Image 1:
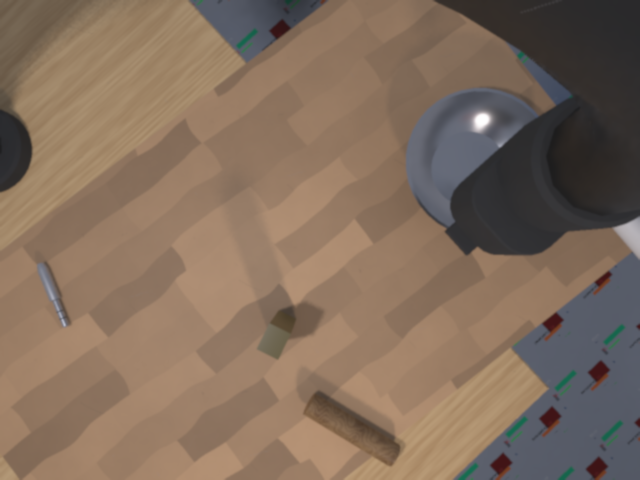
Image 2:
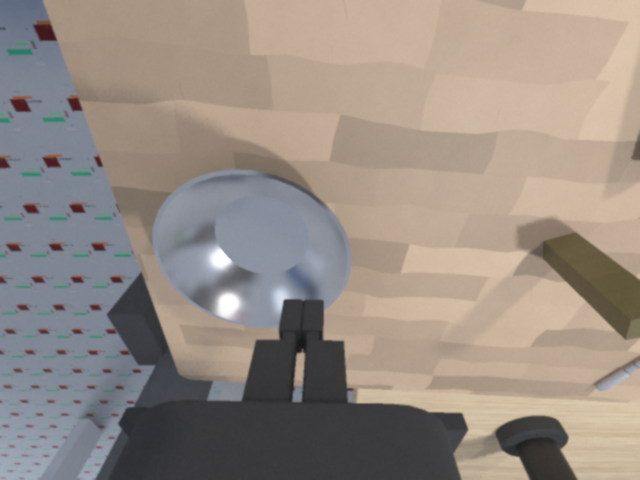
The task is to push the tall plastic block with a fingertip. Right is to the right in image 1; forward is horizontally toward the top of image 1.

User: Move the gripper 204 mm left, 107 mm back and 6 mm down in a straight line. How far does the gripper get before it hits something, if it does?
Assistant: All the way
